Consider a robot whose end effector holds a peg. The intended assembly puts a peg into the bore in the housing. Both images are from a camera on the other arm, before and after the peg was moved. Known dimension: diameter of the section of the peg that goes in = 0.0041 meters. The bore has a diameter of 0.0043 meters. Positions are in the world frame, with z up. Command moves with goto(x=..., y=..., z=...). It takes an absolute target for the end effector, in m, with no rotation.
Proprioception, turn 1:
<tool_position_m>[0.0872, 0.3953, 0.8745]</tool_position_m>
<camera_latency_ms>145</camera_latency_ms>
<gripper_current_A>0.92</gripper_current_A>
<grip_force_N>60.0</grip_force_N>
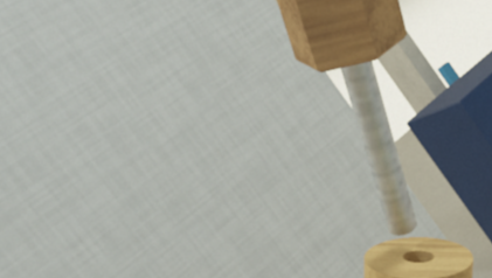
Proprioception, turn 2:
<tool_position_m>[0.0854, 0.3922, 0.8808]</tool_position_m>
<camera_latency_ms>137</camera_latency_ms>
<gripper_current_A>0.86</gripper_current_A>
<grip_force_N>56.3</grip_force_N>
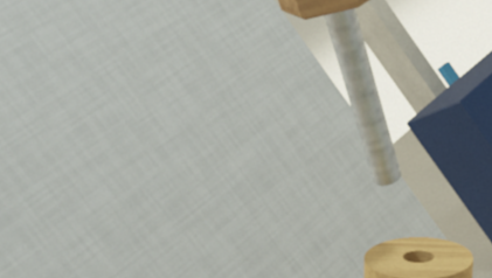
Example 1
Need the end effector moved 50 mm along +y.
goto(x=0.0854, y=0.4422, z=0.8808)
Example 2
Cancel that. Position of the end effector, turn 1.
[0.0872, 0.3953, 0.8745]
